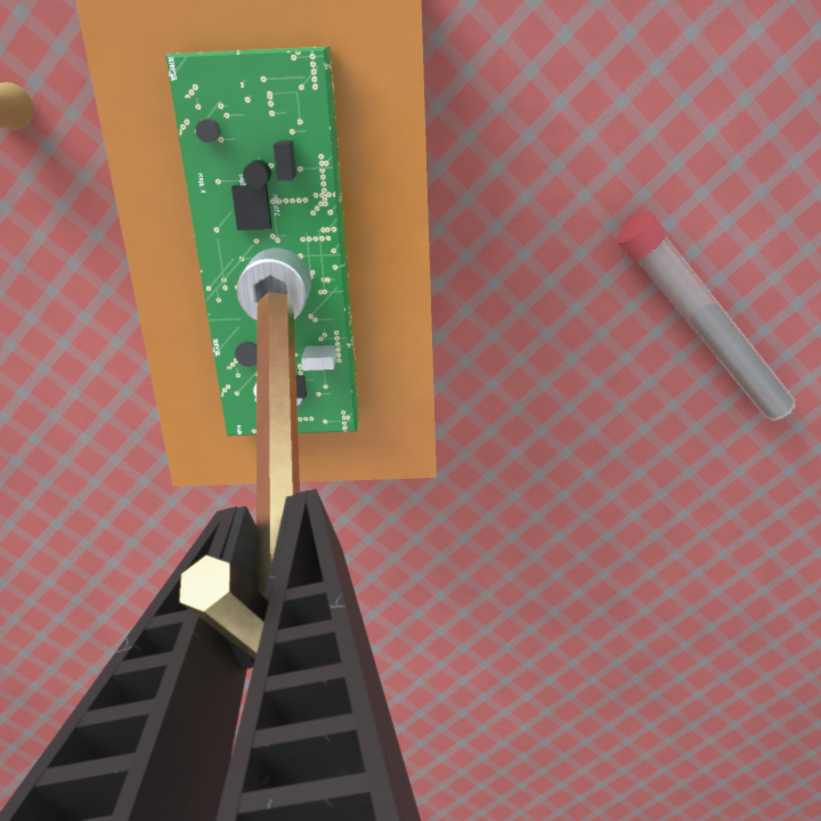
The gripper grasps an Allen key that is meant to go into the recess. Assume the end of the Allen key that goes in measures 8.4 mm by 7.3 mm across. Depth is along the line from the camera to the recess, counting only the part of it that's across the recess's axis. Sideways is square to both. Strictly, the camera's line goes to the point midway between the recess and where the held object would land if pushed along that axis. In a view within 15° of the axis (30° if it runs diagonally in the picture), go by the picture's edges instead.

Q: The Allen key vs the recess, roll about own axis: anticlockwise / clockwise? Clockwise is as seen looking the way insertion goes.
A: Anticlockwise

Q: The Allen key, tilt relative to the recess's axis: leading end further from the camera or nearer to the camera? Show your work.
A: Leading end at [275, 302]
50 mm back along its center line: [278, 488]
If it were straight, that would be at [229, 392]
The difference has a component of 80.8 px further from the camera
At about 4.77 px/mm, that's 80.8 / 4.77 = 16.9 mm
Its rear end leans asin(16.9 / 50) = 20° that way, so its leading end points nearer to the camera
=> Nearer

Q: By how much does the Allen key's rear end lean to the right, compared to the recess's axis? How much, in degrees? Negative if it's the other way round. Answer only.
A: 19

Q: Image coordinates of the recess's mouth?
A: [271, 293]

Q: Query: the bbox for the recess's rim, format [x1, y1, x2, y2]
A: [254, 276, 287, 310]

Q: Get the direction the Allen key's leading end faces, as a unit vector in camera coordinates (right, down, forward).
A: [-0.11, -0.80, 0.59]

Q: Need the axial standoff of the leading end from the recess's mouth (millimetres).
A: 4.1 mm

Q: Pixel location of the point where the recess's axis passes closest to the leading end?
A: [268, 299]

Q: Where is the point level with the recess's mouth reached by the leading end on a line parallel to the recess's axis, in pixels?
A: [278, 297]

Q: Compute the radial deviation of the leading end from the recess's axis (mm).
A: 1.8 mm
